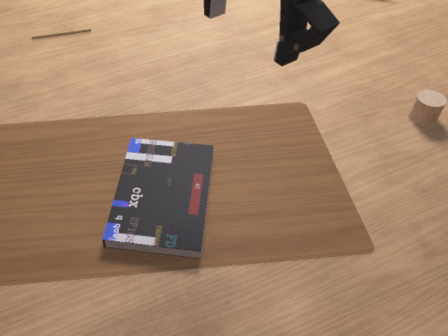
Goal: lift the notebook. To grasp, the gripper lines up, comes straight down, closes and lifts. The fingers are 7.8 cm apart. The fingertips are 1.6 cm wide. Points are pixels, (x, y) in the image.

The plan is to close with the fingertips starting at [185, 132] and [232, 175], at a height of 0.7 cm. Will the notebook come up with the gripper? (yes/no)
no
